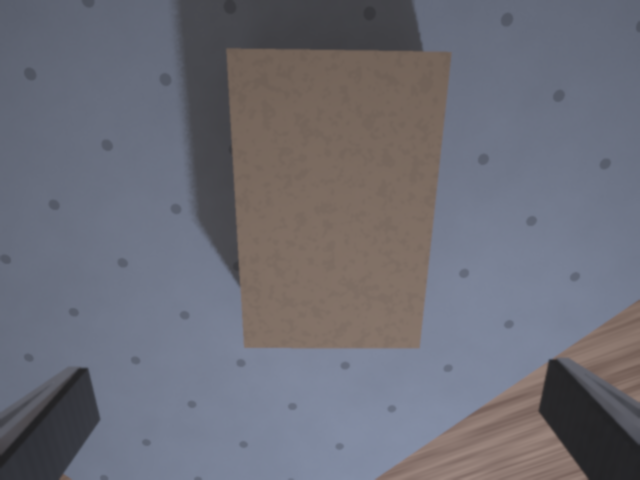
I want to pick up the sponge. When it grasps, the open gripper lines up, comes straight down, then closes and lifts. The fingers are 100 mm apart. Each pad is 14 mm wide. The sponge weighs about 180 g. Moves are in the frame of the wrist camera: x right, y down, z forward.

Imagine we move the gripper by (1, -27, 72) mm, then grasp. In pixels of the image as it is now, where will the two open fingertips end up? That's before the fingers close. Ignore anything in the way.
(199, 257) and (444, 253)

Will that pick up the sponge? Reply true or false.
true
